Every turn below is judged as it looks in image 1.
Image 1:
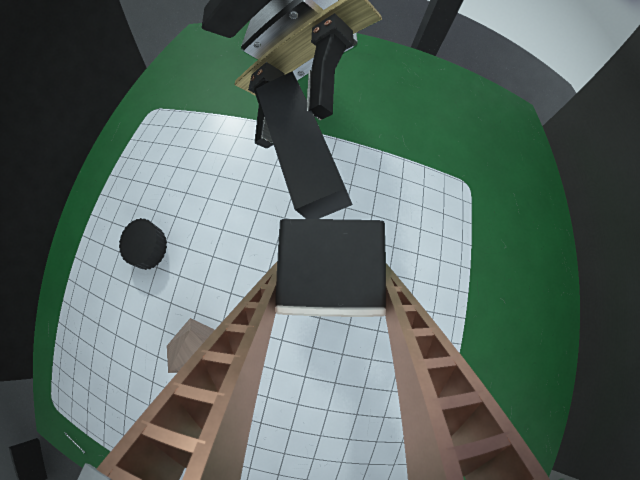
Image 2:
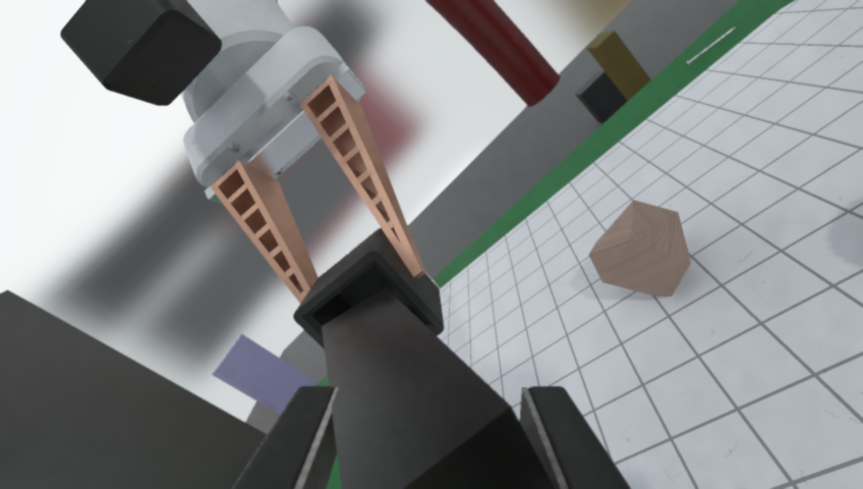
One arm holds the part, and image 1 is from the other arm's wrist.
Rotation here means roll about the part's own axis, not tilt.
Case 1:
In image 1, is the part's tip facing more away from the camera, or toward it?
Toward
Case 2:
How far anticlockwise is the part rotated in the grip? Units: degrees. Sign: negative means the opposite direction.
-29
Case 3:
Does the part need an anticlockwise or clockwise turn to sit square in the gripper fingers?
Anticlockwise
